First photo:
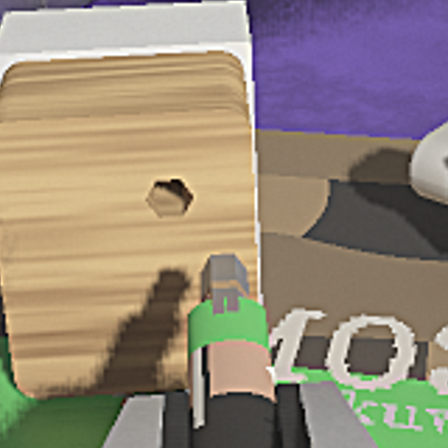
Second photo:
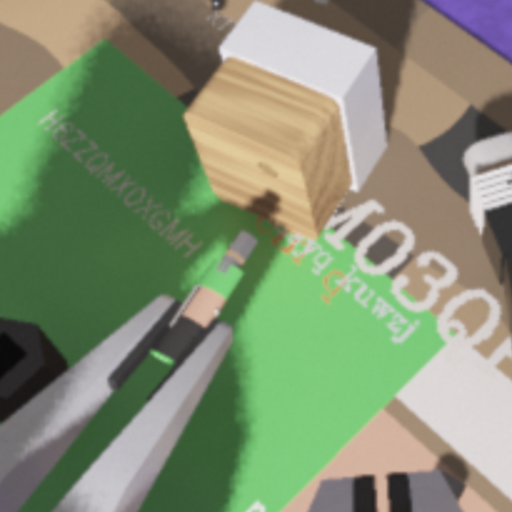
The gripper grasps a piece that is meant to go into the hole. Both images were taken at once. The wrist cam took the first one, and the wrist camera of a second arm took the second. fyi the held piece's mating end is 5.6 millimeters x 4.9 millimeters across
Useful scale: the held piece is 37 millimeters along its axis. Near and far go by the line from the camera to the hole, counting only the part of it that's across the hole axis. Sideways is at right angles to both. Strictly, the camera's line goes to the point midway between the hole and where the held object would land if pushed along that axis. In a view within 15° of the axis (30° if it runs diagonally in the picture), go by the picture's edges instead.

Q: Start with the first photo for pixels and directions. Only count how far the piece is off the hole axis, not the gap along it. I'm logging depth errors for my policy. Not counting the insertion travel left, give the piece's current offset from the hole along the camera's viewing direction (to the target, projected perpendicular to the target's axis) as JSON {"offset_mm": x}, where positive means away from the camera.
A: {"offset_mm": -0.9}
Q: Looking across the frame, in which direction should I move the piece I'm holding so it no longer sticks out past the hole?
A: To the left.
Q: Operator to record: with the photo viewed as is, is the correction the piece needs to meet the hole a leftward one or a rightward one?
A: Leftward
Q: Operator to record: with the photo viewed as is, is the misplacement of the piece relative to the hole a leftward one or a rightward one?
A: Rightward
